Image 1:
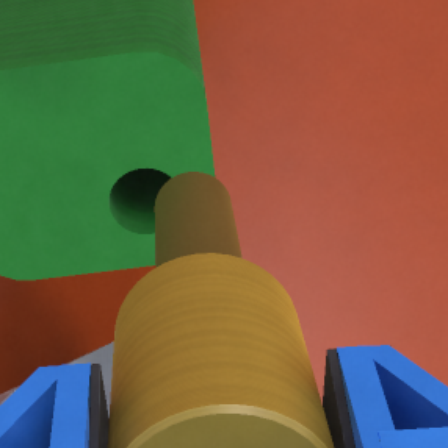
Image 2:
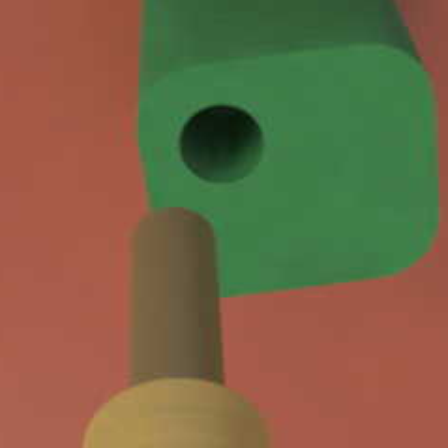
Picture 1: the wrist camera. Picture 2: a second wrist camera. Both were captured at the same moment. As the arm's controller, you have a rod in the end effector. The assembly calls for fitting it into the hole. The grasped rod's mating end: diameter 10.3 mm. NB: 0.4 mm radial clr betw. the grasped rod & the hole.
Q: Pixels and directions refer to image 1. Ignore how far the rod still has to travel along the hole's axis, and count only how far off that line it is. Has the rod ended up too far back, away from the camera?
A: No

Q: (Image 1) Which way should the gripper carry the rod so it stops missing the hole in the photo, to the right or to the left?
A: It should carry it to the left.

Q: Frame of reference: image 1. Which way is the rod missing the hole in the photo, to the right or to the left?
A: It's missing it to the right.

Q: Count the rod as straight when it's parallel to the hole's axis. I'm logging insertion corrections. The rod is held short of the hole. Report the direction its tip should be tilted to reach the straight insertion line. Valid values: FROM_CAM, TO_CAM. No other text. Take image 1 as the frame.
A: TO_CAM

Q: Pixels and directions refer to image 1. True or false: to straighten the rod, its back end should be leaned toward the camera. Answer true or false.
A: false
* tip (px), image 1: (193, 208)
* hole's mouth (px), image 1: (145, 201)
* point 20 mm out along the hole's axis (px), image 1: (146, 271)
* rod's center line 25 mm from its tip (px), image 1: (201, 289)
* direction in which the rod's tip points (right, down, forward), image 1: [0.00, -0.47, 0.88]
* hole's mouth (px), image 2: (221, 144)
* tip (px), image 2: (174, 242)
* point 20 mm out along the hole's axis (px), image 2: (228, 216)
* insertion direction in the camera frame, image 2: [-0.08, -0.55, 0.83]
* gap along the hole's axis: 14.4 mm
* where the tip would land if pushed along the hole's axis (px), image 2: (173, 189)
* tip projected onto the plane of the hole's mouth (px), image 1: (189, 162)

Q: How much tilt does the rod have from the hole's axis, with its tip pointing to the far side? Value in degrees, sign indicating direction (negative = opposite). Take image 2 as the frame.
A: -6

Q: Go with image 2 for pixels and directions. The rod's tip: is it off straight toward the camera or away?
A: Toward, by 6°.

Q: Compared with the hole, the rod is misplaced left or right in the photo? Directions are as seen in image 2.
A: Left

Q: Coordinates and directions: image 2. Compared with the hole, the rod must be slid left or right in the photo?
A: Right
